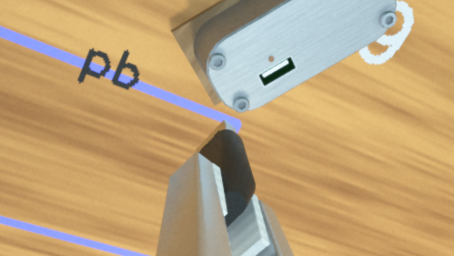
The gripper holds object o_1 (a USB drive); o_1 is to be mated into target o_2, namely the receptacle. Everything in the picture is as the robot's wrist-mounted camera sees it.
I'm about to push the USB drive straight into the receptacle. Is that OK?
Not yet. Tilt the USB drive's rear end 10 degrees right and 9 degrees down in the image, pivoting on its leading end. Roll it 19 degrees clockwise, as seen from its rear end. Shift the USB drive 27.8 mm right and 7.8 mm up in the image. Then push it straight in.
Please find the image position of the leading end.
[215, 139]
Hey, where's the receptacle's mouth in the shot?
[277, 71]
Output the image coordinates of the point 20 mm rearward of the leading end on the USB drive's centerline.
[218, 164]
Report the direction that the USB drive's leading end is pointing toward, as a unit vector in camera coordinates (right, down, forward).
[0.01, -0.29, 0.96]
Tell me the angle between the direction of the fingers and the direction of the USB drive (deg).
11 degrees
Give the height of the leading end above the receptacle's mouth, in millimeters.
31.9 mm
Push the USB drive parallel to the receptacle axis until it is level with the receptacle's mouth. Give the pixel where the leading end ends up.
[196, 97]
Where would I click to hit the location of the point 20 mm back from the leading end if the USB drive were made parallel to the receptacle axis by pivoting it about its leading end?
[233, 176]
